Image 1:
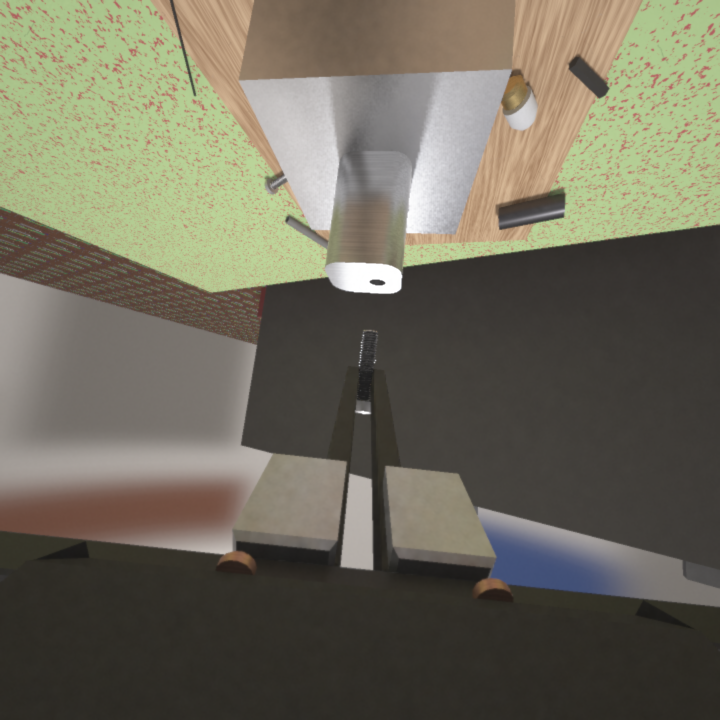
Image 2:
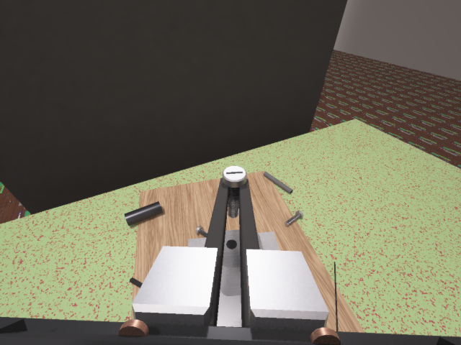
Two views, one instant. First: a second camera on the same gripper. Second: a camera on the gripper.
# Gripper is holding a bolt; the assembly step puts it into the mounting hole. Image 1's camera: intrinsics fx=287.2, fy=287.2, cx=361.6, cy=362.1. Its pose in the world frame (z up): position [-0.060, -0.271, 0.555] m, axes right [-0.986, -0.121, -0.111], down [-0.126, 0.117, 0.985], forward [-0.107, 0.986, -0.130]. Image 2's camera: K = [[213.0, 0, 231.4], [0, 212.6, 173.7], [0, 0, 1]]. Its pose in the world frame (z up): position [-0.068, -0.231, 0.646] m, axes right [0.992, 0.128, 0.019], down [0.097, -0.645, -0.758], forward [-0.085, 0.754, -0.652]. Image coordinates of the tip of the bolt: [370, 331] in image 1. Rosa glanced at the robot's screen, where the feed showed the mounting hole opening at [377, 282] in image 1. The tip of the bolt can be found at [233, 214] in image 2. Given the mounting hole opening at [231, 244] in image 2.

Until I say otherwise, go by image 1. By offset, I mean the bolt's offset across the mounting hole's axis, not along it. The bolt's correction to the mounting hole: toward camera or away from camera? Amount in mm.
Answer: Toward camera, 12.1 mm.
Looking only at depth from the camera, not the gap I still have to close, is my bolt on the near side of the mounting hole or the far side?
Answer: It's on the far side.
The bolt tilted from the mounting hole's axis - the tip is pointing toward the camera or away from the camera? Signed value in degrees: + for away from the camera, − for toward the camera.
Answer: 0
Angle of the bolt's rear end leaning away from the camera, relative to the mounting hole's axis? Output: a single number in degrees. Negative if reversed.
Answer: 0
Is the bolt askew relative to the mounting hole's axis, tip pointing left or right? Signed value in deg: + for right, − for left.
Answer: 0
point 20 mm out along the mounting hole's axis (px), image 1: [372, 323]
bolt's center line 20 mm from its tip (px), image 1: [366, 371]
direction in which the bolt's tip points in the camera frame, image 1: [0.11, -0.99, 0.13]
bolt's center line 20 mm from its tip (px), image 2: [233, 195]
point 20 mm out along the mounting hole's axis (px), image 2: [232, 228]
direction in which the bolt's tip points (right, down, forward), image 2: [-0.02, 0.76, 0.65]
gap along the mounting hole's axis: 21.0 mm
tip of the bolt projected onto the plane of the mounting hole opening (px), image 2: [232, 230]
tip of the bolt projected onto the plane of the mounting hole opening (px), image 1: [374, 292]
